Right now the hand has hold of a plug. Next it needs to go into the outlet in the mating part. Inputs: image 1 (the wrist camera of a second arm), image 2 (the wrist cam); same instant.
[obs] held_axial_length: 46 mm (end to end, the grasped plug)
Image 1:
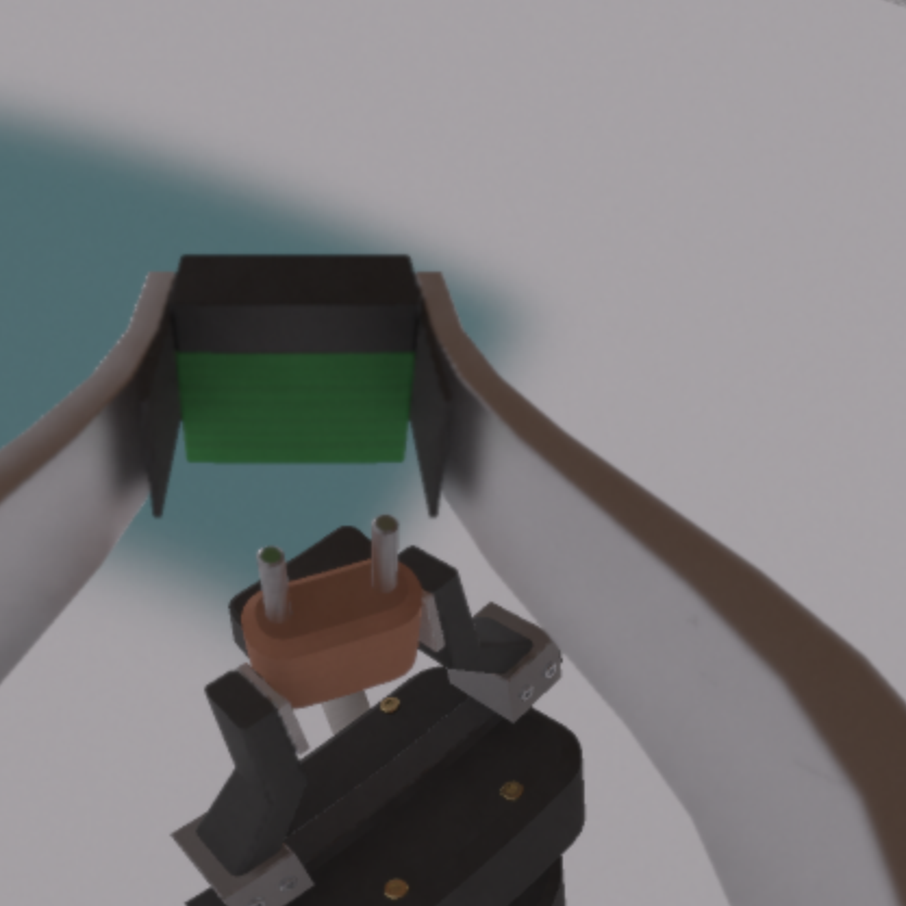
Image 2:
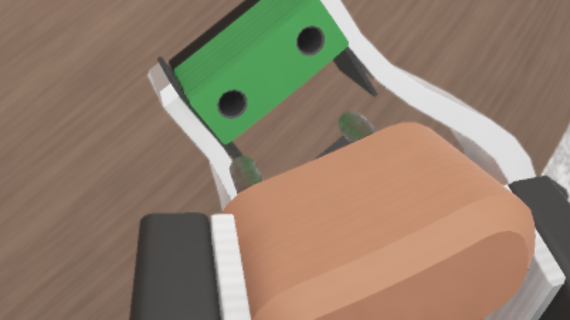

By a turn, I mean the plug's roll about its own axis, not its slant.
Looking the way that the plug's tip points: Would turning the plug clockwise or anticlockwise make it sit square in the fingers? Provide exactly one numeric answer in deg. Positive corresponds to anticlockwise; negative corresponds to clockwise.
-22
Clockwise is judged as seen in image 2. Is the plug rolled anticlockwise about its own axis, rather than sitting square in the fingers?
Yes
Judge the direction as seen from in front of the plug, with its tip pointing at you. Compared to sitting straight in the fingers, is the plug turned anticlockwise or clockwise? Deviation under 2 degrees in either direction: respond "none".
Clockwise
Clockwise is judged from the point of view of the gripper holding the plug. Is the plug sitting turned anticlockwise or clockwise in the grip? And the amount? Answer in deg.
22 degrees anticlockwise
